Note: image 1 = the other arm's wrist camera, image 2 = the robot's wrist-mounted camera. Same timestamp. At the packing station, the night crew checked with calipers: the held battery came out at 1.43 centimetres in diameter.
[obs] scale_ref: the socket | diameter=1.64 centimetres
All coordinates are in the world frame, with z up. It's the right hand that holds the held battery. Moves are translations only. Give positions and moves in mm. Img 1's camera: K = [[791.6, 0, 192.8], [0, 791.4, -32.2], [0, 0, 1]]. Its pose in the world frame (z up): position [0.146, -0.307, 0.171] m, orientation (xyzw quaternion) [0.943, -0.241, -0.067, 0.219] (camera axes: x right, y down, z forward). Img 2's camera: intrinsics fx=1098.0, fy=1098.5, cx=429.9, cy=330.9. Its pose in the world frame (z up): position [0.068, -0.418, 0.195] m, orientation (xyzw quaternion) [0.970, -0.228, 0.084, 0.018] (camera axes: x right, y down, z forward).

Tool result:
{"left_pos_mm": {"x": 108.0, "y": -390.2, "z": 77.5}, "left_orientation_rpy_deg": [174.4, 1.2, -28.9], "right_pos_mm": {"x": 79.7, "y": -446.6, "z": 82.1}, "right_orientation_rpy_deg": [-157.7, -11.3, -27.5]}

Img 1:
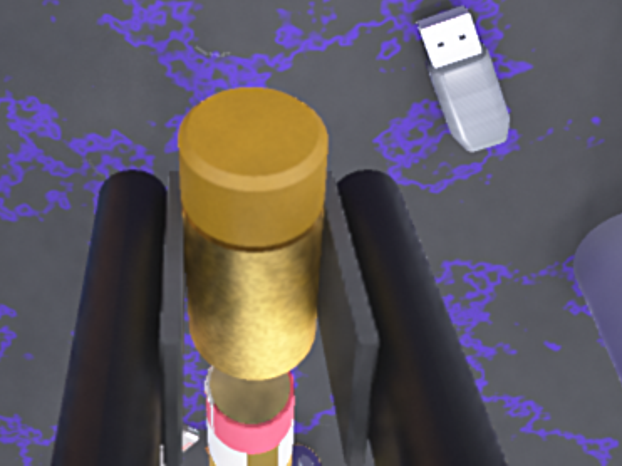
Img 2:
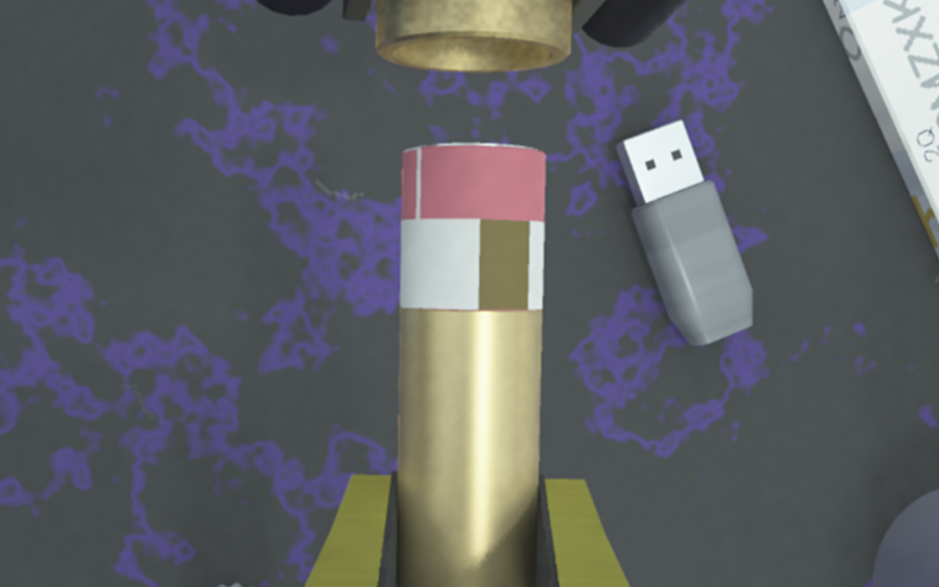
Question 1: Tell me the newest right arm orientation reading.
[-157.7, -11.3, -27.5]
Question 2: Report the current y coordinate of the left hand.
-390.2 mm
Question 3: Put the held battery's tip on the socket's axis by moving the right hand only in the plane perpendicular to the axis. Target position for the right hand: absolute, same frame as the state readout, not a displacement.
{"x": 80.2, "y": -446.6, "z": 78.2}
